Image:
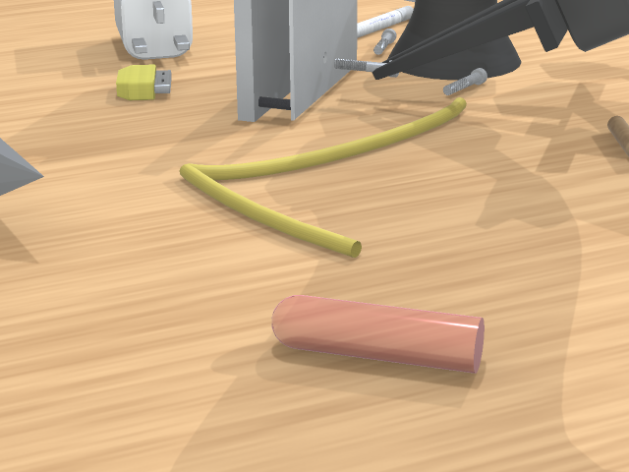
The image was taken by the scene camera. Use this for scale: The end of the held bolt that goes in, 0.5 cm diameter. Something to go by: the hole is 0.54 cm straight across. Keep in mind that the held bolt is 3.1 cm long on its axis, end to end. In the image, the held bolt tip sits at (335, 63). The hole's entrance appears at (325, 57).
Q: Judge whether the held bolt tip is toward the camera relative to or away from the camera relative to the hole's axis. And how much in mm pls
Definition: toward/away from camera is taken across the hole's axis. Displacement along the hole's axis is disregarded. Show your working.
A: Tip at (335, 63), hole at (325, 57)
Gap along the axis ≈ 5.9 mm
Pushed straight in, it lands at (324, 62)
Its miss has a component of 0.6 px toward the camera
Scale that way ≈ 0.67 px/mm
Offset = 0.6 / 0.67 = 0.9 mm
Final answer: Toward, 0.9 mm

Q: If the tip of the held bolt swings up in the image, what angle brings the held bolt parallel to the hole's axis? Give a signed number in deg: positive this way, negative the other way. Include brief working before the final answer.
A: Tip at (335, 63)
20 mm back along its center line: (375, 67)
If it were straight, that would be at (375, 67)
The difference has a component of 0.0 px down in the image
At about 2.13 px/mm, that's 0.0 / 2.13 = 0.0 mm
Its rear end leans asin(0.0 / 20) = 0° that way
Final answer: 0
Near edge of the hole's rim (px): (323, 57)
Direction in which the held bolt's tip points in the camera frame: [-0.94, -0.13, 0.31]
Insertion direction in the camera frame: [-0.94, -0.13, 0.31]
